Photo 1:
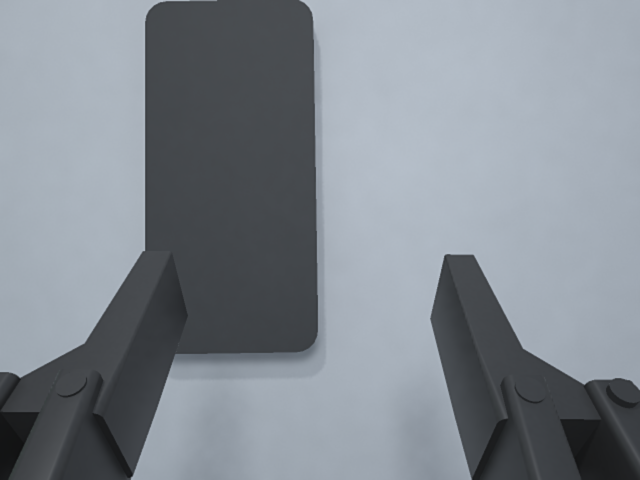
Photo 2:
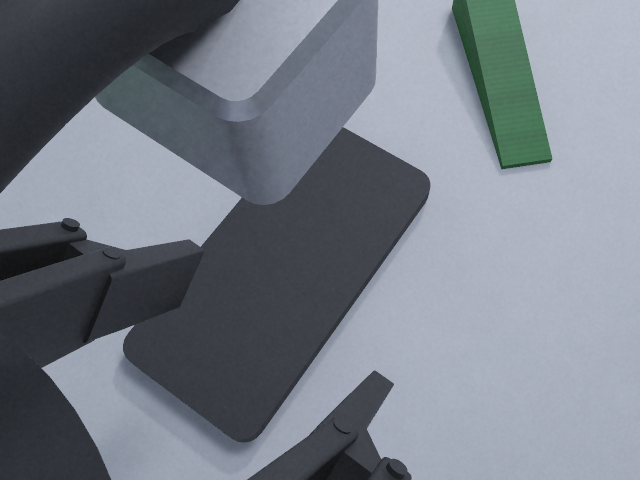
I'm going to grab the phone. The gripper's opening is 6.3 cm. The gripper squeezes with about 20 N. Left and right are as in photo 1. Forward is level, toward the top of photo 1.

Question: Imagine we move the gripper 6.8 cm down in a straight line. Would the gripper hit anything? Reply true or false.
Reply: true
